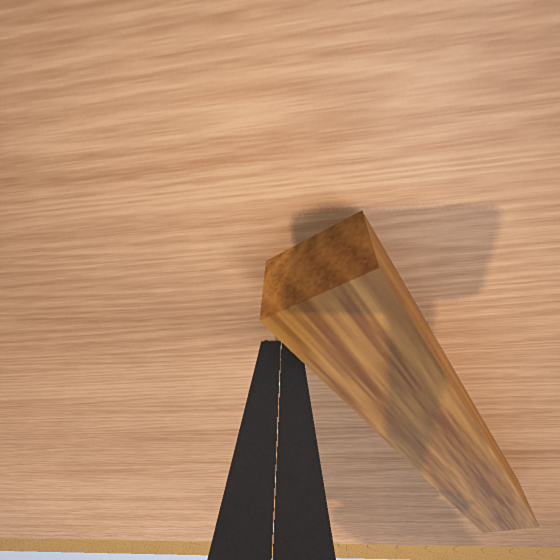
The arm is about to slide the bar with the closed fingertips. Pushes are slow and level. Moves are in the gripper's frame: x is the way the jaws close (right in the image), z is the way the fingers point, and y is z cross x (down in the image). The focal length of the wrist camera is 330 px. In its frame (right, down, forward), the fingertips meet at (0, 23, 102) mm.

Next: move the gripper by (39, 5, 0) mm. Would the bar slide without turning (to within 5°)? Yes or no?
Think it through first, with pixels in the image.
The push goes from (280, 352) to (403, 368).
In the image, it goes mostly right.
The center of mass is at (446, 436). Projected to the push's height, it's at (445, 432).
The push's line passes above the center of mass.
Pushing right, above the center of mass, turns it clockwise.
Answer: No
